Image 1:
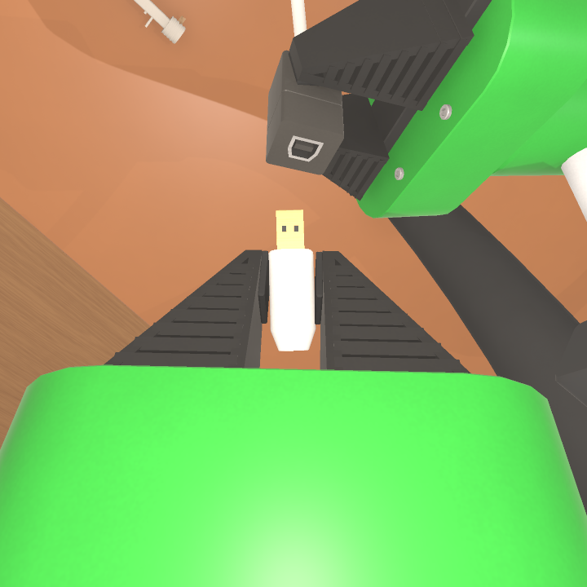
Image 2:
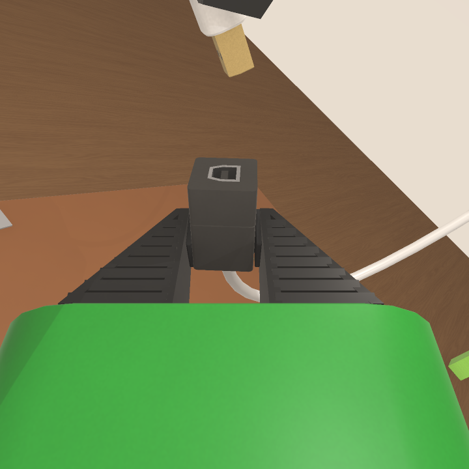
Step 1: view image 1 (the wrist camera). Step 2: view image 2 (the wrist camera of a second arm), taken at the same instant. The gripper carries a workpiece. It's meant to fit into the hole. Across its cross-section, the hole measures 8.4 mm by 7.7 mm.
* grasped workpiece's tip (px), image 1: (289, 212)
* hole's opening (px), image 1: (303, 149)
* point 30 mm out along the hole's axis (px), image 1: (304, 223)
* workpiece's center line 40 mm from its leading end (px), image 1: (293, 345)
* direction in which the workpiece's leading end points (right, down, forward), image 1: [-0.03, -1.00, 0.07]
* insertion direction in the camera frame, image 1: [0.01, -0.91, 0.42]
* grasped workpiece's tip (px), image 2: (238, 69)
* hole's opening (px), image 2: (224, 173)
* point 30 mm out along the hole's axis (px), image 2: (223, 73)
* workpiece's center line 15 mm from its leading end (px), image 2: (219, 12)
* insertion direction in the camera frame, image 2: [-0.01, 0.79, 0.61]
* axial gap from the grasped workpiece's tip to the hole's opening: 29.8 mm
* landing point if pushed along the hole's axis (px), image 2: (236, 164)
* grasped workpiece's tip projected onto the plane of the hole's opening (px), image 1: (290, 137)
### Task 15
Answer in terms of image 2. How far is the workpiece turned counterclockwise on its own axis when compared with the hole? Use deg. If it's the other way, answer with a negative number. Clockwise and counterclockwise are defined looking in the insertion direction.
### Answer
+18
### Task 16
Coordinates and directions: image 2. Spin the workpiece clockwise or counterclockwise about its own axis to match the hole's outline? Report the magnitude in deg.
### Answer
clockwise, 18°
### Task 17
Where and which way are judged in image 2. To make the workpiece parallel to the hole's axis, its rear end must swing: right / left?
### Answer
right
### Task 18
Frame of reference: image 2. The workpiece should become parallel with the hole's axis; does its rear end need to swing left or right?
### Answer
right
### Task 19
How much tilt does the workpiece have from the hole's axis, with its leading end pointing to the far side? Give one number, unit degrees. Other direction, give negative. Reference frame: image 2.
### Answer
+8
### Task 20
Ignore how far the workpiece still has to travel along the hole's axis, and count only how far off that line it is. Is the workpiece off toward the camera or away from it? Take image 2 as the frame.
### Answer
away
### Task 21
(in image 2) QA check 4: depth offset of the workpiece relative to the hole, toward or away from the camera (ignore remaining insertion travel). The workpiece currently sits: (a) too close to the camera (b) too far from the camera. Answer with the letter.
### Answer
b
